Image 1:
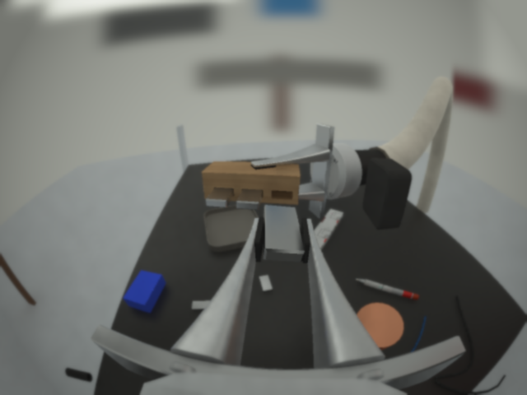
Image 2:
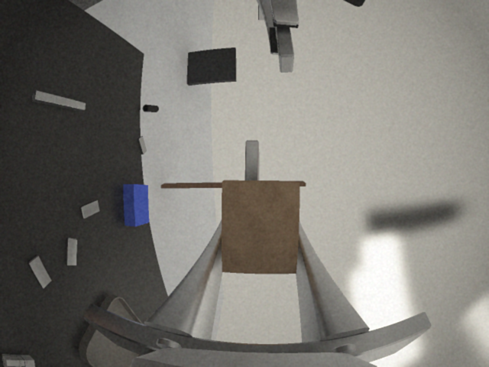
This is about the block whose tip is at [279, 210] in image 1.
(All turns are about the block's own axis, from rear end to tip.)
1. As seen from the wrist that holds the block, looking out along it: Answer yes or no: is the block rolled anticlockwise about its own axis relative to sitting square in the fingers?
no
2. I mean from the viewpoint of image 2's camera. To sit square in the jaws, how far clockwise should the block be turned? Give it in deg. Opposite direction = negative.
8
